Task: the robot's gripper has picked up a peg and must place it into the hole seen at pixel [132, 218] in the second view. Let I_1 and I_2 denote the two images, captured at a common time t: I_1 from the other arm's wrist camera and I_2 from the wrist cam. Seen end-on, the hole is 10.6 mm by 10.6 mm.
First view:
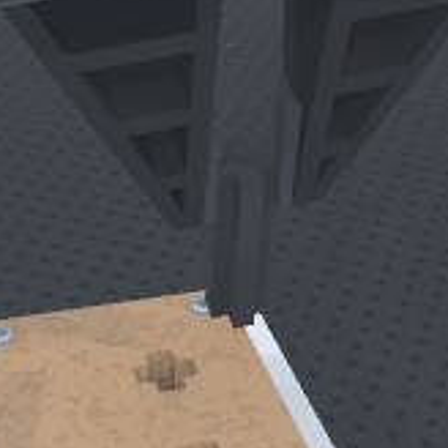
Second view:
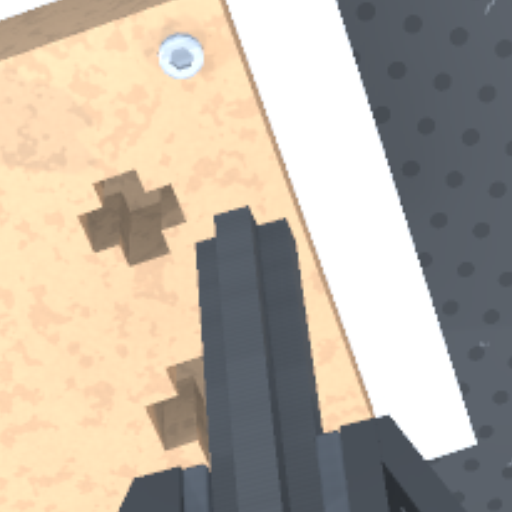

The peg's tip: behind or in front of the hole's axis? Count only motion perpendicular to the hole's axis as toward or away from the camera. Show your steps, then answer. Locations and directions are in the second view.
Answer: The second view: tip at (245, 241), hole at (132, 218)
The first view: tip at (235, 304), hole at (165, 370)
Let g be the gap along the axis, d the offset away from the second view's camera, and s the offset to the right in the second view
s ≈ 11.4 mm
In the second view it looks 2.1 mm out along the axis: 0.43 g + 0.9 d - 0.09 s = 2.1
In the first view it looks 10.9 mm out along the axis: 0.78 g - 0.62 d - 0.02 s = 10.9
Solving: g = 12.3 mm, d = -2.4 mm
Final answer: in front

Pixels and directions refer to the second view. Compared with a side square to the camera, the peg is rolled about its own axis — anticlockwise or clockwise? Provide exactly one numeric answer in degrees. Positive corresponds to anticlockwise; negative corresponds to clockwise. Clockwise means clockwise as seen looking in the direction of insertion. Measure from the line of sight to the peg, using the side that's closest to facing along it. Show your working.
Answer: Across its tip, its midline runs from (201, 254) to (291, 229)
Square to the camera, that would run from (198, 246) to (292, 236)
So it's rolled about 13° anticlockwise
Final answer: +13

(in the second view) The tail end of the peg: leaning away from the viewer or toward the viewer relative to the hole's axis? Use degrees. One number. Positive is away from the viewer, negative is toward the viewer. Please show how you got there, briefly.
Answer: If it were straight, the peg would be seen about 27° from end-on
It's seen about 46° from end-on
Its tail end leans 46 - 27 = 19° away from the viewer, so its tip points toward the viewer
Final answer: +19
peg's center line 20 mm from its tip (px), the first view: (239, 228)
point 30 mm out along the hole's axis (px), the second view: (130, 366)
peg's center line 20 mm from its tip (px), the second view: (262, 403)
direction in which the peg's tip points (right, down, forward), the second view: [-0.10, -0.73, 0.68]
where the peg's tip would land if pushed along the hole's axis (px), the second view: (237, 191)
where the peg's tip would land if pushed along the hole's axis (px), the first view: (232, 363)
